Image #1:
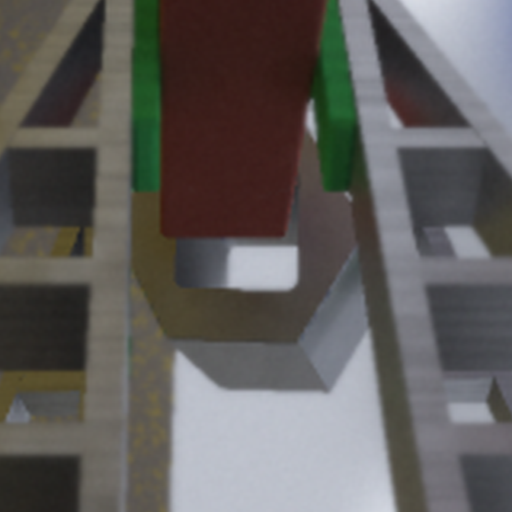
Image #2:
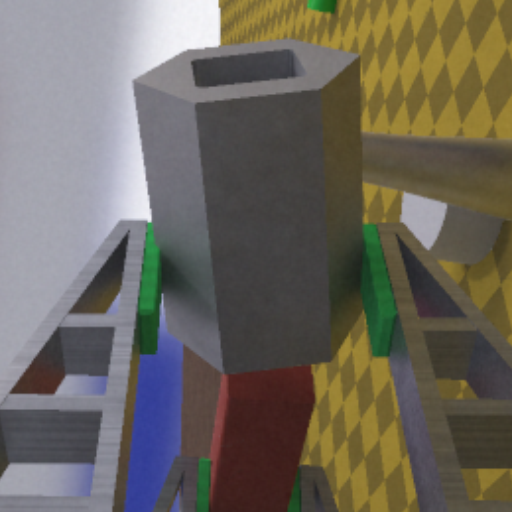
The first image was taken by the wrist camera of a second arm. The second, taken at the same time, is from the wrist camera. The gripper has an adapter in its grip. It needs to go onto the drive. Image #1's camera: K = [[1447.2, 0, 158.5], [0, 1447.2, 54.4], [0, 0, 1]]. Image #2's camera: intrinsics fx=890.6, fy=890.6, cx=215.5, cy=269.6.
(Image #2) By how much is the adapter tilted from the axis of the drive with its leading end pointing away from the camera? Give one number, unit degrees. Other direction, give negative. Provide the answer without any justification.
-9
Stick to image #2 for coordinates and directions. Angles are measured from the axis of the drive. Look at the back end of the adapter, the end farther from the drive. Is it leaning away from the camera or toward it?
Away
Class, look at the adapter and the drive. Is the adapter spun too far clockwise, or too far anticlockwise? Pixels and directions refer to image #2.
anticlockwise
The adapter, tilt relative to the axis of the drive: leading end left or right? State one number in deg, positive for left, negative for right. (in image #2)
-13
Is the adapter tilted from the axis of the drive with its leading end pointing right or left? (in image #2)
right
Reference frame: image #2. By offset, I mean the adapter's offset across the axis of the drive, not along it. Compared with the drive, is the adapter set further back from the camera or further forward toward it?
Further forward
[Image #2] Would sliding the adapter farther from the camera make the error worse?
No
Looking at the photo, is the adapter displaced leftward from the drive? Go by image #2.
Yes
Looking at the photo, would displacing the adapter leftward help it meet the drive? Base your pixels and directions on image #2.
No
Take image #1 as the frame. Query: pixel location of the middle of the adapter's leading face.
(236, 227)
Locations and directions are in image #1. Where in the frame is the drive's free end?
(222, 180)
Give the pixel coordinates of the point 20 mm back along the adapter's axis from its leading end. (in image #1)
(261, 268)
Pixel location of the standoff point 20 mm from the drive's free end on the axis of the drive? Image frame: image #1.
(215, 261)
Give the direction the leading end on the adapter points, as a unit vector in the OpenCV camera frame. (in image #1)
[-0.20, -0.35, -0.91]
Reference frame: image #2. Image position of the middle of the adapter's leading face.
(266, 321)
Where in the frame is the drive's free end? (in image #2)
(270, 369)
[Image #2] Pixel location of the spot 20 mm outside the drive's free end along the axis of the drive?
(291, 263)
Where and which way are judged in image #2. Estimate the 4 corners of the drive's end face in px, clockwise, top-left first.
(227, 336), (309, 343), (315, 404), (227, 397)
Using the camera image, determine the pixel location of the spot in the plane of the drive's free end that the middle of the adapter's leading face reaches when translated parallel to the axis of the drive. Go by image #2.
(257, 371)
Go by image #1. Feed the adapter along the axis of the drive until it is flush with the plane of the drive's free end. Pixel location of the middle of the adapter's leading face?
(241, 186)
